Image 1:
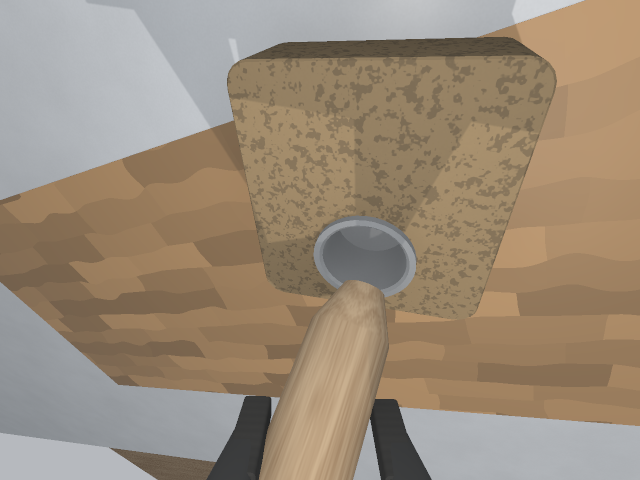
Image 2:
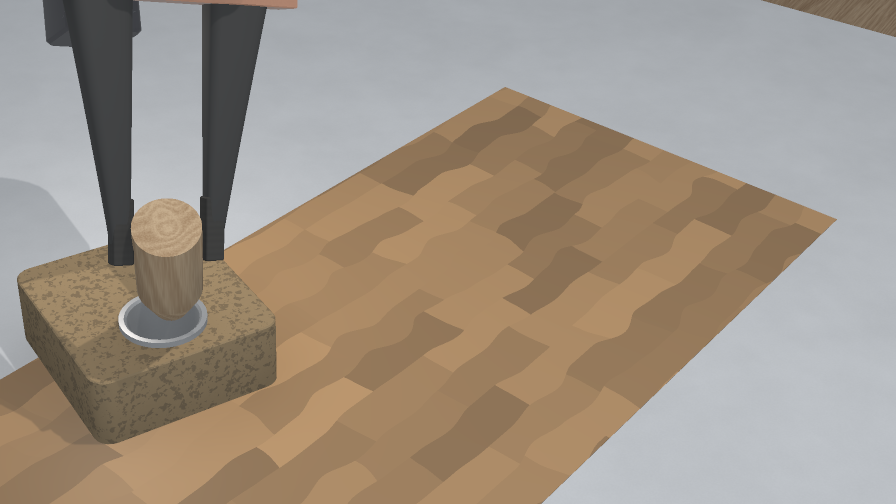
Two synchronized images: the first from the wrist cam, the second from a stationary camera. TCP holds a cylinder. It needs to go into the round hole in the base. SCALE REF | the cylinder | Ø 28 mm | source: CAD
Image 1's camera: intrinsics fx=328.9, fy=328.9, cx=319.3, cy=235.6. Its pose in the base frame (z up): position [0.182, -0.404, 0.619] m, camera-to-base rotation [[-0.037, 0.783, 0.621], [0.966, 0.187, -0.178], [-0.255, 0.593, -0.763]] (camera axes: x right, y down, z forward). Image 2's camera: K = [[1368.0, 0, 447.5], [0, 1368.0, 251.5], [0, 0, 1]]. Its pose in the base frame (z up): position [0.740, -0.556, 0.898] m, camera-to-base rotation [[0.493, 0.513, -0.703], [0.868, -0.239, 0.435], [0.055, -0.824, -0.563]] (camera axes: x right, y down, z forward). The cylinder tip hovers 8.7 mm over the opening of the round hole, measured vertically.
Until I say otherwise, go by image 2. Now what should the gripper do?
Tilt the cylinder's rear end 24 deg away from the camera, pivoting on its tip. Move the cylinder 4 mm left and 4 mm away from the camera. Then slide it straight in.
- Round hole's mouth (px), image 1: x=362, y=262
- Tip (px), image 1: x=363, y=290
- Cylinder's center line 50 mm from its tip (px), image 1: x=313, y=439
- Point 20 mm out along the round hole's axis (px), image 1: x=353, y=302
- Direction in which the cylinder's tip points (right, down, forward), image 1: [0.36, -0.82, 0.44]
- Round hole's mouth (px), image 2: x=163, y=315
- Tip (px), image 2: x=171, y=305
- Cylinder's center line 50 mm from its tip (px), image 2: x=167, y=244
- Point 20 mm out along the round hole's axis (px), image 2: x=160, y=279
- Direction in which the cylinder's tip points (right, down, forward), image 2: [-0.14, 0.53, 0.84]
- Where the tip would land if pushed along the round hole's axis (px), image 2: x=172, y=321
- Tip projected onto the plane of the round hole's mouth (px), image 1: x=367, y=274
